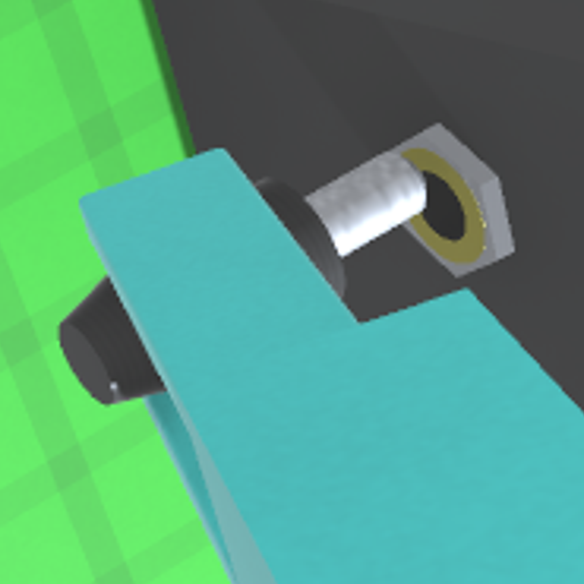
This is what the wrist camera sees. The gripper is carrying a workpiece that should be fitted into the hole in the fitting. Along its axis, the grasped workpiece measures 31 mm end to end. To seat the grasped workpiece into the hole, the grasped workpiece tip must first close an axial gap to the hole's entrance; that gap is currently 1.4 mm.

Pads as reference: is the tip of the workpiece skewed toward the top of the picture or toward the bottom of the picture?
up

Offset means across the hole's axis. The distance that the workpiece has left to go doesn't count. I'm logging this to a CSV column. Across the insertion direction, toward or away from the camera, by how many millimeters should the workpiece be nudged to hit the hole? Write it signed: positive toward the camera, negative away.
-0.8

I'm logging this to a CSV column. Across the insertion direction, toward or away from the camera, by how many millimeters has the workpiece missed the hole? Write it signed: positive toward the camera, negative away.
0.8

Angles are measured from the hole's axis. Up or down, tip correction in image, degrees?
Down 1.7°

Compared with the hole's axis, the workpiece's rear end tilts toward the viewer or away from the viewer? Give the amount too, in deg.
away, 0.9 deg

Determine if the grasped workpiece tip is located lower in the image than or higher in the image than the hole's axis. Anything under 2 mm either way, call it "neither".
higher

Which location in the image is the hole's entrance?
[439, 206]

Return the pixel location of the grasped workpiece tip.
[409, 177]

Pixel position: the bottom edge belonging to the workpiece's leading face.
[422, 198]

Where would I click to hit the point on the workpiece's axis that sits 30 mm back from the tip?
[97, 357]

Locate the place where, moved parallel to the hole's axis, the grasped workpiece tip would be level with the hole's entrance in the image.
[424, 169]
